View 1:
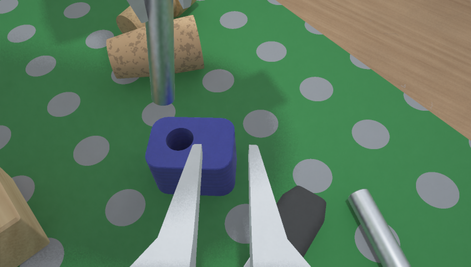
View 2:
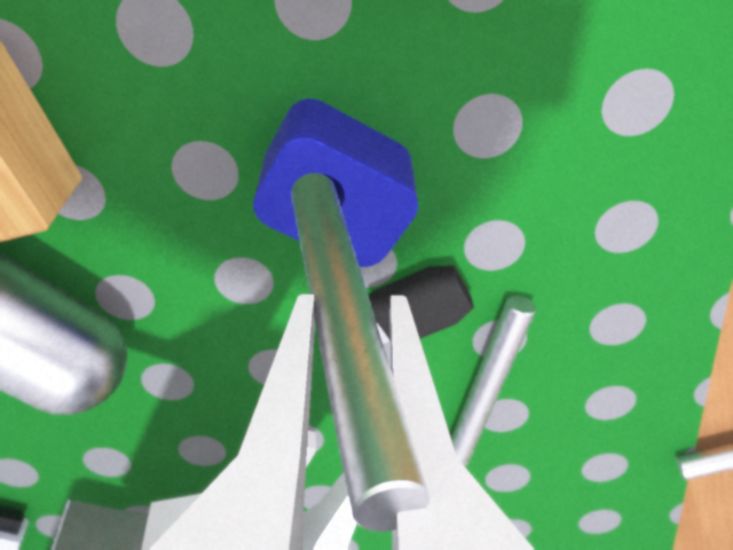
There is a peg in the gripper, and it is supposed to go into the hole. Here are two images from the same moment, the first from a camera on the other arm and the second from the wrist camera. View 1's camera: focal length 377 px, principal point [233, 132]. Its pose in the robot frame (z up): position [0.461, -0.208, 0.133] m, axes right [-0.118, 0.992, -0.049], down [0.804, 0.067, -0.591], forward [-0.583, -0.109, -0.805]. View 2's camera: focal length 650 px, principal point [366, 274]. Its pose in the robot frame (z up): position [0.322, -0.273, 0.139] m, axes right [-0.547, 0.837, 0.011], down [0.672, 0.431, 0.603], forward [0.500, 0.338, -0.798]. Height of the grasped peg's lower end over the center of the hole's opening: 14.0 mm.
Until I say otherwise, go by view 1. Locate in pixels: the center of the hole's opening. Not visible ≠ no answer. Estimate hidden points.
[179, 139]
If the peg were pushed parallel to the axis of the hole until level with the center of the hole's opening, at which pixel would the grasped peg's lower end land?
[170, 122]
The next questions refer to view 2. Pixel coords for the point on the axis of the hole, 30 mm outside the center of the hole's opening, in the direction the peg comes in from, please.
[312, 284]
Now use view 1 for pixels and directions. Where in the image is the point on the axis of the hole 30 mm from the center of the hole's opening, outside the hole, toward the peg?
[163, 82]
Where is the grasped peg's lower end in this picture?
[163, 98]
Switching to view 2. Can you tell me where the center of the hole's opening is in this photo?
[320, 195]
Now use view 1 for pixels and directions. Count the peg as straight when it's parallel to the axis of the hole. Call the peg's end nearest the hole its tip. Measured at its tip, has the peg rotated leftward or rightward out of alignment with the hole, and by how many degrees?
Leftward, 9.8°
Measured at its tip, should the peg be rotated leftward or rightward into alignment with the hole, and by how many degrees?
Rightward, 9.8°
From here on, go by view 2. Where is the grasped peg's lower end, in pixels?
[313, 192]
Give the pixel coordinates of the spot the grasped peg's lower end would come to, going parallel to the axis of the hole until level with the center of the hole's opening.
[316, 157]
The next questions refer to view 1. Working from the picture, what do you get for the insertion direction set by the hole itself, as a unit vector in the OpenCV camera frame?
[0.05, 0.59, 0.81]
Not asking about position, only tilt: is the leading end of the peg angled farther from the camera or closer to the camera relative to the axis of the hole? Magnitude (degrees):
2.1° closer
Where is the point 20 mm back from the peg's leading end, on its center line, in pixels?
[161, 52]
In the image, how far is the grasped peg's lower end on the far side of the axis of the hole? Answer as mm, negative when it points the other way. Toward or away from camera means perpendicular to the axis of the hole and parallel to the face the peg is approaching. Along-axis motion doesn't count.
+8.7
